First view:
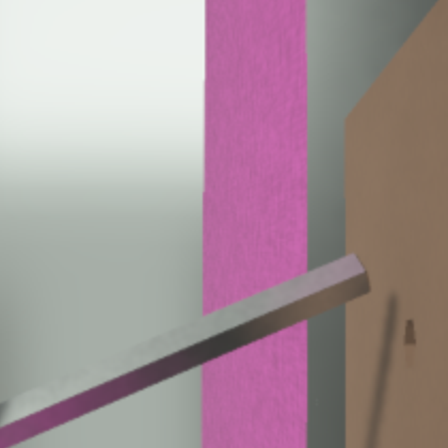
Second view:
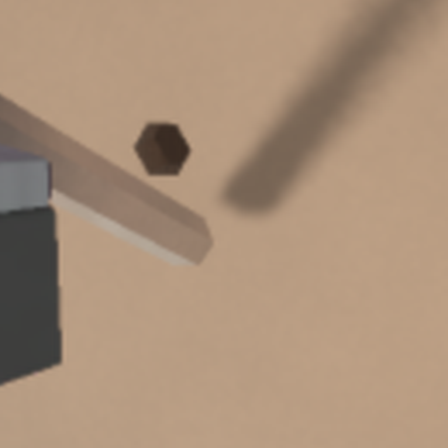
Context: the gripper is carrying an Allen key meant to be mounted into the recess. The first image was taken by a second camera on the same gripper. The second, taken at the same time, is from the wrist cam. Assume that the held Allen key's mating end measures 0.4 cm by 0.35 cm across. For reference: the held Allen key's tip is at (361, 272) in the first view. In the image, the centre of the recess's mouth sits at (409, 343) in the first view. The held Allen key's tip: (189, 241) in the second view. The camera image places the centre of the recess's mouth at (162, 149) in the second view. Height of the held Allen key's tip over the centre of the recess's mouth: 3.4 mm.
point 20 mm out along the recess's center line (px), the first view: (159, 342)

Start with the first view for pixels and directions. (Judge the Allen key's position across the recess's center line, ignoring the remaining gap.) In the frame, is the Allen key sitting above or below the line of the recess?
Above

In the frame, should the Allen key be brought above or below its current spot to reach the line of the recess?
Below
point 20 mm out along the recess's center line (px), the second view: (63, 203)

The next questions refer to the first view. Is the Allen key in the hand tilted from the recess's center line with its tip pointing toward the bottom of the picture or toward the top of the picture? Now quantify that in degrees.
up, 23°

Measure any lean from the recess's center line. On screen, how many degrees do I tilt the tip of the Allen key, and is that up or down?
23°, down

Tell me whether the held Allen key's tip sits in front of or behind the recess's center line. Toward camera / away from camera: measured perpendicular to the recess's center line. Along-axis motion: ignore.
behind

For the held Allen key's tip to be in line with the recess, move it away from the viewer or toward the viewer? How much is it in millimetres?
toward, 3.3 mm
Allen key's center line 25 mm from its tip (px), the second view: (42, 160)
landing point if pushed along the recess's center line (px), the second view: (203, 231)
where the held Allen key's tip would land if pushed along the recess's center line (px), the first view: (401, 273)

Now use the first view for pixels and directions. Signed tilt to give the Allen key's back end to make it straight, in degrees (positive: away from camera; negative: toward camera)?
+6°

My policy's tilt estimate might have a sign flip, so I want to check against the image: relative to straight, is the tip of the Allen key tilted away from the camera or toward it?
The tip is tilted away from the camera.
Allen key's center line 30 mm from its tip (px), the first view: (22, 417)
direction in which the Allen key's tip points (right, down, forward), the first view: [0.91, -0.39, 0.14]
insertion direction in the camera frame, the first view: [1.00, 0.00, 0.08]

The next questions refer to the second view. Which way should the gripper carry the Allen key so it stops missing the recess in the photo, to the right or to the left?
It should carry it to the left.

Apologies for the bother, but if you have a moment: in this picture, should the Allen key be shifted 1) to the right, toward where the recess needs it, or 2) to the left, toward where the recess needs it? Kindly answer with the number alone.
2
